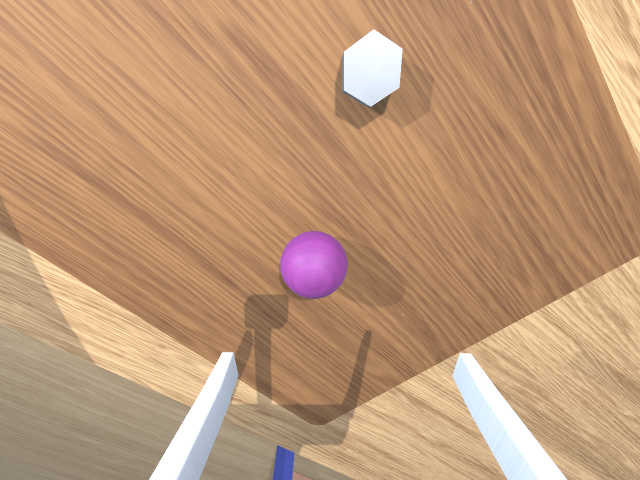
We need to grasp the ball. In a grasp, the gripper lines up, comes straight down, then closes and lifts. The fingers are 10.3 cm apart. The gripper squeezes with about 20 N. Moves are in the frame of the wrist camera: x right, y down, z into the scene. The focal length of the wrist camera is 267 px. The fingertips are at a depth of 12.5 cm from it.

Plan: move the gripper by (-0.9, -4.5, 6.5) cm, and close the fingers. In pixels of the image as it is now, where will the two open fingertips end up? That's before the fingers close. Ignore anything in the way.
(251, 259) and (396, 258)

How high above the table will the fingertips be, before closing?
2.6 cm

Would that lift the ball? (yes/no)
yes
